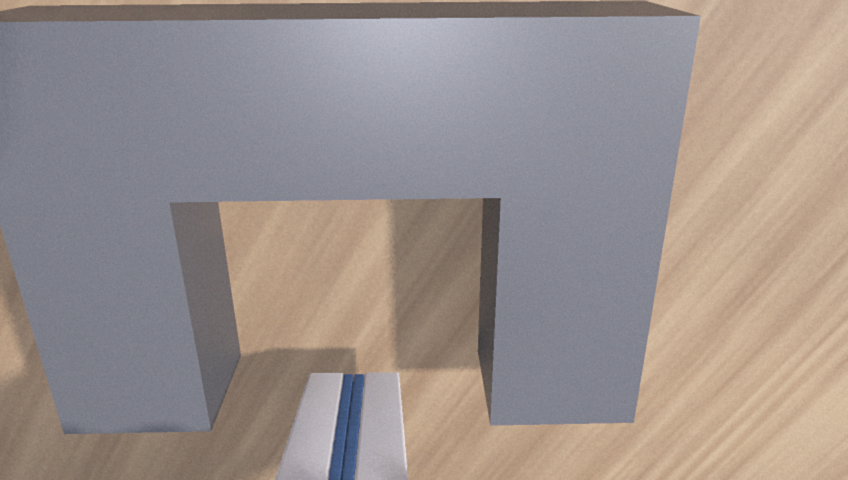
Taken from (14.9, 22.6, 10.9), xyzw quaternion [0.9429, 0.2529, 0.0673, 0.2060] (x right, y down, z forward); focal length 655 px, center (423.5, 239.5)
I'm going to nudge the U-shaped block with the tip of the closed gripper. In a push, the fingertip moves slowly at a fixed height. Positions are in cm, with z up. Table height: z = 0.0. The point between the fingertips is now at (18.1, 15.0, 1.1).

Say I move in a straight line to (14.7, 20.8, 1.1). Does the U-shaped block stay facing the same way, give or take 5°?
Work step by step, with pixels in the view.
The push goes from (355, 413) to (334, 49).
In the view, it goes mostly up.
The center of mass is at (343, 192).
The push's line passes through the center of mass.
Pushing up, through the center of mass, slides it with almost no turn.
Answer: Yes.

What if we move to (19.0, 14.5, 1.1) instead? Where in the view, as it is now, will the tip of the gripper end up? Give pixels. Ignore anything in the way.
(385, 451)
